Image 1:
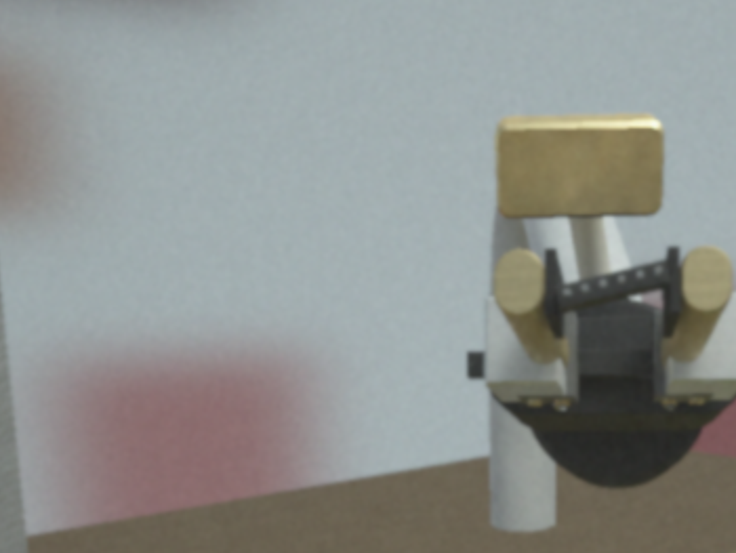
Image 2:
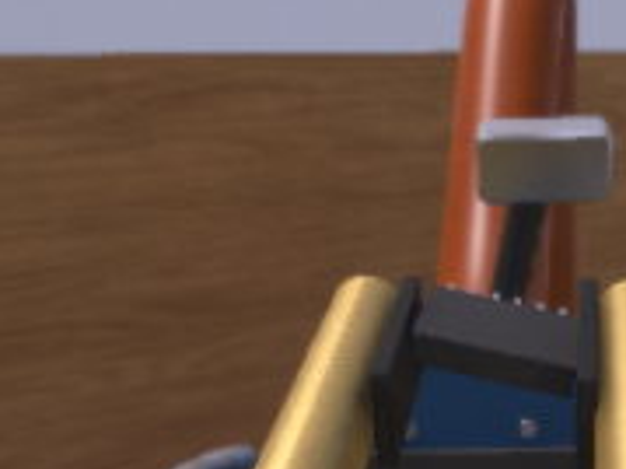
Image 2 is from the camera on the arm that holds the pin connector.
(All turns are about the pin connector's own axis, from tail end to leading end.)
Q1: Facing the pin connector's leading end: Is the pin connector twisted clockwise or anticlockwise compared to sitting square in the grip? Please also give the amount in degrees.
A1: 13 deg anticlockwise
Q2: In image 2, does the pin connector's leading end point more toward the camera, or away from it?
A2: away
